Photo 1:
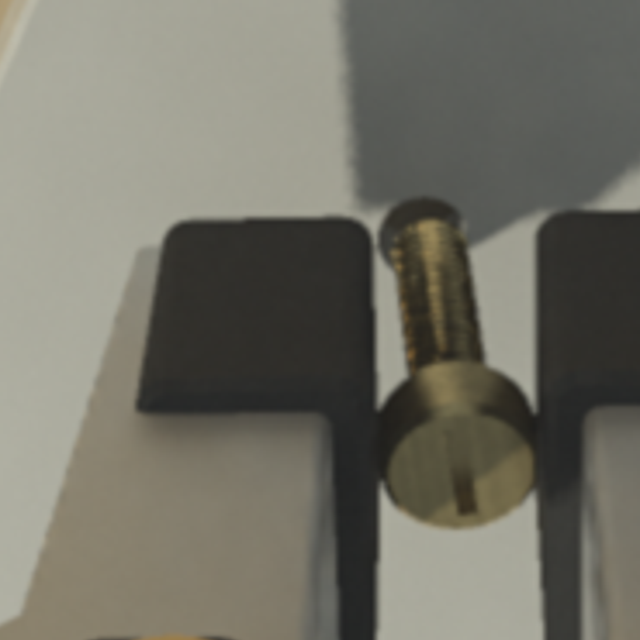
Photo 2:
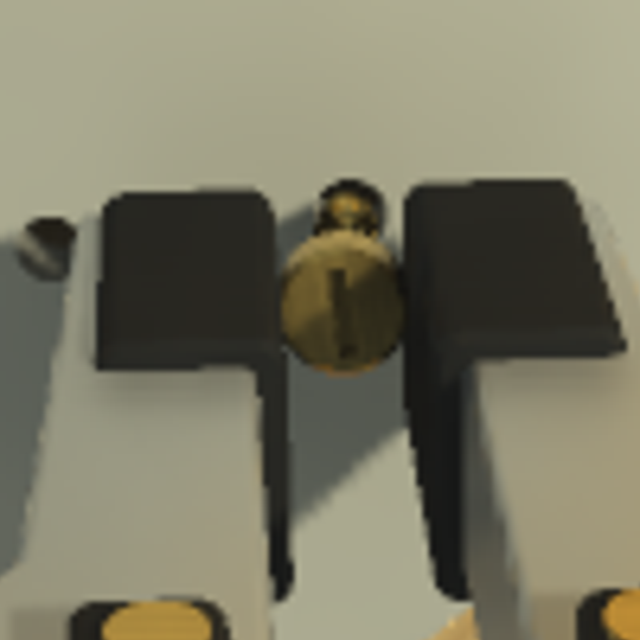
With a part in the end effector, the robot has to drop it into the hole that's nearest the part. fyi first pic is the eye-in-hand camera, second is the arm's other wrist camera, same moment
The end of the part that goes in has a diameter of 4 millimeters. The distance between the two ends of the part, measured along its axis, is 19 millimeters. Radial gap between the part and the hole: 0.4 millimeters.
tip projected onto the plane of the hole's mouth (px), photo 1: [428, 237]
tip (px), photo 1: [430, 250]

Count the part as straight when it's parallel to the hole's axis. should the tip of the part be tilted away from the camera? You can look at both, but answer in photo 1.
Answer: yes

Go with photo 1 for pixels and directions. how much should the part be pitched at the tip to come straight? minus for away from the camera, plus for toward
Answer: -8°
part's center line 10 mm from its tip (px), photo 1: [446, 362]
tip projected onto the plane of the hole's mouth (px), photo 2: [346, 214]
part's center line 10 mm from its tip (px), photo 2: [344, 268]
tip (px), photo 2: [346, 223]
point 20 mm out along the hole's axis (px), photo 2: [346, 351]
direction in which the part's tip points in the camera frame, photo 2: [0.12, -0.19, 0.97]

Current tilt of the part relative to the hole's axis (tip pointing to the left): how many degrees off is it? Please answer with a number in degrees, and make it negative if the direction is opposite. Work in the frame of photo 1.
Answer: -1
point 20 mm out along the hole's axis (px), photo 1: [455, 422]
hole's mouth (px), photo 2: [350, 213]
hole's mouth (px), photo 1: [422, 238]
